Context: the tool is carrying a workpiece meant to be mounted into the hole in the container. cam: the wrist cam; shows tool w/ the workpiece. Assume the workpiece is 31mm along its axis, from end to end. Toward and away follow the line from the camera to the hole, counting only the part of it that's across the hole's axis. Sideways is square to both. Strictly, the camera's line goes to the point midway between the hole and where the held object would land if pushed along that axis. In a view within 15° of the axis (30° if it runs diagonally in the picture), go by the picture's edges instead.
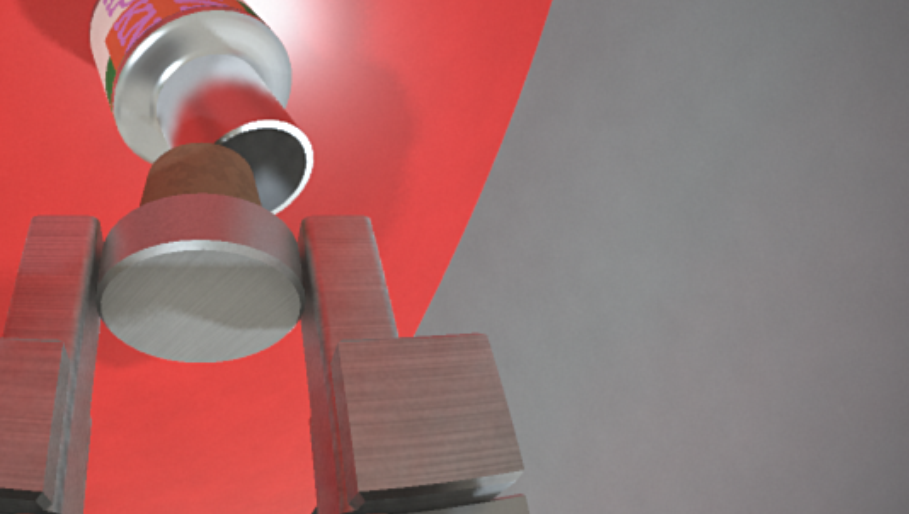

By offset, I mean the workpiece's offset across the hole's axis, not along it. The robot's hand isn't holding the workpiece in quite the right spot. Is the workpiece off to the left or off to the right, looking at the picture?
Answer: It's off to the left.
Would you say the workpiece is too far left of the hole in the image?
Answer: Yes
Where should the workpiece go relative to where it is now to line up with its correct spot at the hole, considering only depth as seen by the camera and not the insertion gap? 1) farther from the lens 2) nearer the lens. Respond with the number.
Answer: 1
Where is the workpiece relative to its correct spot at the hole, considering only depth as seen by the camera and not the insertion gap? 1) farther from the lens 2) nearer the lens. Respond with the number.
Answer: 2
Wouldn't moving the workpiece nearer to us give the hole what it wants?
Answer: No
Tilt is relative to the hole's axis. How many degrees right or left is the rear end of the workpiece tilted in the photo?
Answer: 17° left.
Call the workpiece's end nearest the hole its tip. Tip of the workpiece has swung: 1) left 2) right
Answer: 2
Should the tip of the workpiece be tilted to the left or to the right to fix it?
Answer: The tip should be tilted to the left.
